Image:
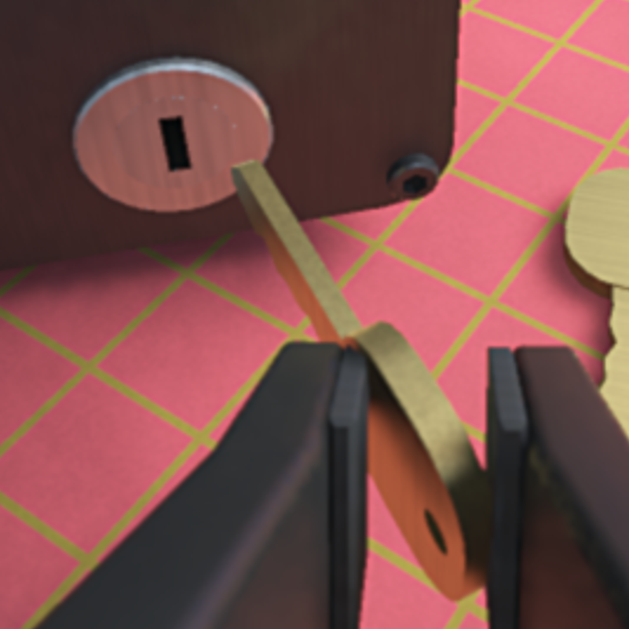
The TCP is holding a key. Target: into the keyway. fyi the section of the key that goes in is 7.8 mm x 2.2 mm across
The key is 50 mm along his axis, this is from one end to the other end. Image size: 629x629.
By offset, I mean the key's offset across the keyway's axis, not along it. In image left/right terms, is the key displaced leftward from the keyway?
No
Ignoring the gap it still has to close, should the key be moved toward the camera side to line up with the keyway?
No
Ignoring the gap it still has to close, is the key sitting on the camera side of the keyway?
Yes
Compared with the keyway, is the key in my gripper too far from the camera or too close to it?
It's too close to the camera.
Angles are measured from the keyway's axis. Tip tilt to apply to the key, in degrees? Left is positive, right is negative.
-15°
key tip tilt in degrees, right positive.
-15
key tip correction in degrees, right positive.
15
